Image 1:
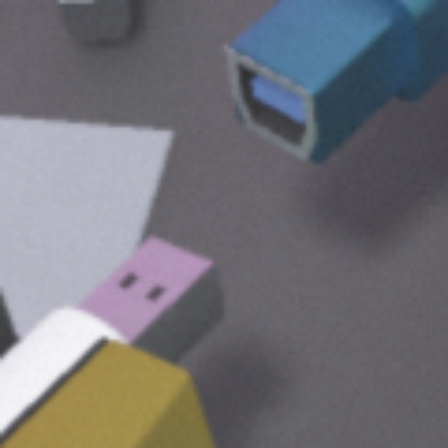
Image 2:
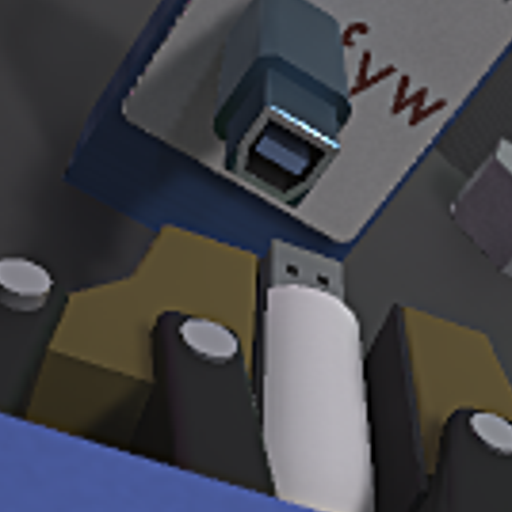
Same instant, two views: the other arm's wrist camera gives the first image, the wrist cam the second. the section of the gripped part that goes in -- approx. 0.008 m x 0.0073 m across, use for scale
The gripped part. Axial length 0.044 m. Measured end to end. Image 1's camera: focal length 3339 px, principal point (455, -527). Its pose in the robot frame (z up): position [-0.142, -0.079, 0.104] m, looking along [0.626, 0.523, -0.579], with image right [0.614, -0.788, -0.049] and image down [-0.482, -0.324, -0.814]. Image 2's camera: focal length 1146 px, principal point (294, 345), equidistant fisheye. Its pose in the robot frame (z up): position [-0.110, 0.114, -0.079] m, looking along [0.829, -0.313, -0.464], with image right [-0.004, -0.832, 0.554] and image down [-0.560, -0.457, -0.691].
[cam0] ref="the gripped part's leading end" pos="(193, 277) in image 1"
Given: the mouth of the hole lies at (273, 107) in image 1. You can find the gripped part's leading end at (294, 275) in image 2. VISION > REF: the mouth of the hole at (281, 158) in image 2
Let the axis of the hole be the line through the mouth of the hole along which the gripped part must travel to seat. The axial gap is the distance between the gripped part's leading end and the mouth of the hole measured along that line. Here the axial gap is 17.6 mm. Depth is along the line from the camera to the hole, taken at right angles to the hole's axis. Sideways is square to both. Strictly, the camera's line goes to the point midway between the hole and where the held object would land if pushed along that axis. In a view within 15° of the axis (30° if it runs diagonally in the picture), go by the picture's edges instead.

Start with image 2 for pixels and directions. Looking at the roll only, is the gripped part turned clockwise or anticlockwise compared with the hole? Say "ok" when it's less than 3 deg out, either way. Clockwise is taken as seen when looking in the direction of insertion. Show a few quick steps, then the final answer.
Across its tip, its midline runs from (261, 264) to (328, 287)
Matched to the hole, that would run from (264, 258) to (324, 292)
So it's rolled about 12° anticlockwise
=> Anticlockwise

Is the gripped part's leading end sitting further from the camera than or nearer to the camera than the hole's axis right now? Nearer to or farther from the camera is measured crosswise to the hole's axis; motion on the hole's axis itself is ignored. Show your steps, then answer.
Image 2: tip at (294, 275), hole at (281, 158)
Image 1: tip at (193, 277), hole at (273, 107)
Let g be the gap along the axis, d the offset away from image 2's camera, and s the offset to the right in image 2
s ≈ 1.6 mm
In image 2 it looks 13.1 mm out along the axis: 0.42 g + 0.91 d - 0.01 s = 13.1
In image 1 it looks 15.7 mm out along the axis: 0.87 g + 0.18 d - 0.46 s = 15.7
Solving: g = 17.6 mm, d = 6.3 mm
=> Further

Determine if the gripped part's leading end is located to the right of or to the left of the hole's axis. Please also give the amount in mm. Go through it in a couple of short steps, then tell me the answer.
Tip at (294, 275), hole at (281, 158)
Gap along the axis ≈ 17.6 mm
Pushed straight in, it lands at (294, 204)
Its miss has a component of 13.0 px to the right
Scale that way ≈ 8.11 px/mm
Offset = 13.0 / 8.11 = 1.6 mm
=> 1.6 mm right
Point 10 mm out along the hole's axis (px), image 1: (203, 171)
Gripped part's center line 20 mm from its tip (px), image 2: (295, 380)
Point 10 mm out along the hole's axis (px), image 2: (280, 194)
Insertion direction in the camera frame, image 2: [0.00, -0.56, 0.83]
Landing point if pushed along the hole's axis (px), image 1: (315, 161)

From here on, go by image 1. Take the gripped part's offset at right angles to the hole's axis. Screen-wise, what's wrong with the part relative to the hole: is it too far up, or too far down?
It's too far down on the screen.

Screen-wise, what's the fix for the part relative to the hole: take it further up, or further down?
Take it further up on the screen.
